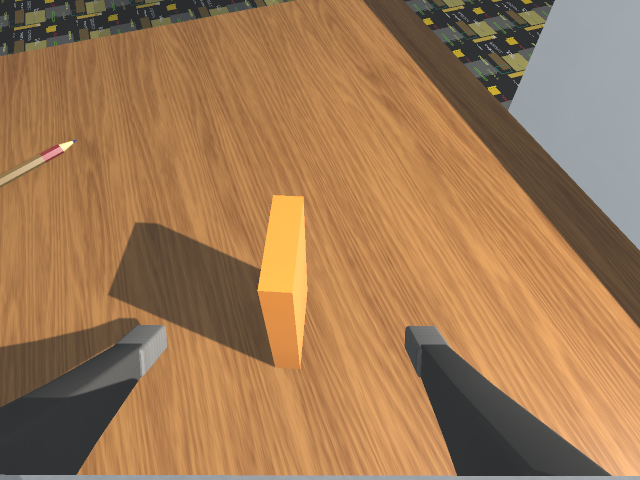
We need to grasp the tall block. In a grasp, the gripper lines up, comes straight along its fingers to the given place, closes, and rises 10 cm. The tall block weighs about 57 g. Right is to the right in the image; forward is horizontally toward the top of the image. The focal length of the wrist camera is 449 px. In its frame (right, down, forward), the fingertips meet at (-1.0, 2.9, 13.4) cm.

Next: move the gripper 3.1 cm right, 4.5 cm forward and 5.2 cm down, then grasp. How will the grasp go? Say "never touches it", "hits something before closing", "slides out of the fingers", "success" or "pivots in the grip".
hits something before closing

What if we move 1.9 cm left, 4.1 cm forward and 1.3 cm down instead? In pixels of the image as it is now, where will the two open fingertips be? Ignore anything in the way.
(147, 247) and (336, 247)

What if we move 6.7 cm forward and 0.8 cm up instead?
(196, 157) and (388, 158)
